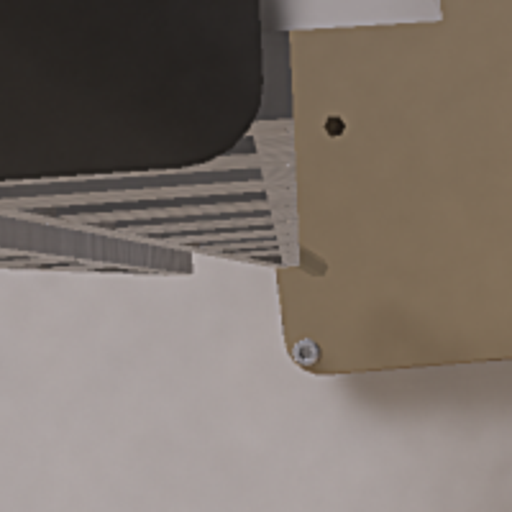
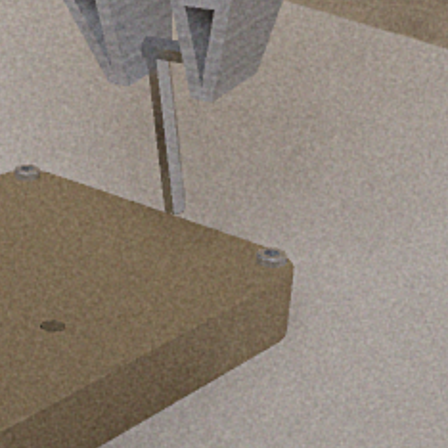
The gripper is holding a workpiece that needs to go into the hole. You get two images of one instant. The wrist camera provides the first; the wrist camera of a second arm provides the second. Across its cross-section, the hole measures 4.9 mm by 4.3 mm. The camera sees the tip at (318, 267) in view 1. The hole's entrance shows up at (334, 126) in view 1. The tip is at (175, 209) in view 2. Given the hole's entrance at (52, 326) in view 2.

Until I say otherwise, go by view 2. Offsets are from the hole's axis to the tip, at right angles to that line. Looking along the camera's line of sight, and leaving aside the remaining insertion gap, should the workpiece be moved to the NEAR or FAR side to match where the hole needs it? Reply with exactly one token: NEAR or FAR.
NEAR
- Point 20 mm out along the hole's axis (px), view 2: (55, 222)
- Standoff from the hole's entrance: 13.1 mm
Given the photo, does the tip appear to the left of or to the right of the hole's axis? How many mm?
20.7 mm right
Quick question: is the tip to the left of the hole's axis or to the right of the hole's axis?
Right
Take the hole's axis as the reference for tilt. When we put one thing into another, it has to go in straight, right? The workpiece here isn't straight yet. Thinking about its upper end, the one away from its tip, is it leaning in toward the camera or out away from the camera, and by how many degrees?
In toward the camera, 5.6 degrees.
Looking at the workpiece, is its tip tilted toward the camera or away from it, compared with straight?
away
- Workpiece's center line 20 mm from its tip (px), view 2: (164, 111)
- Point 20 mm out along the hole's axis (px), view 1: (292, 103)
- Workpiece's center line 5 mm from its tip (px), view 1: (309, 262)
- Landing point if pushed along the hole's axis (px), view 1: (344, 270)
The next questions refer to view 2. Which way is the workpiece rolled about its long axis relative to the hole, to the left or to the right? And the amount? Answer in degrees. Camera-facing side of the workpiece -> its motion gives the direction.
Hard to tell from this view: somewhere between 7.0° left and 24.0° right. I'd look again from closer, or from another side.
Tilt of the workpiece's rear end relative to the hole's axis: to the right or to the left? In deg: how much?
9.4° left
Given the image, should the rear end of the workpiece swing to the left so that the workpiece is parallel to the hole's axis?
No
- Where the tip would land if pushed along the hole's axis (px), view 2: (171, 273)
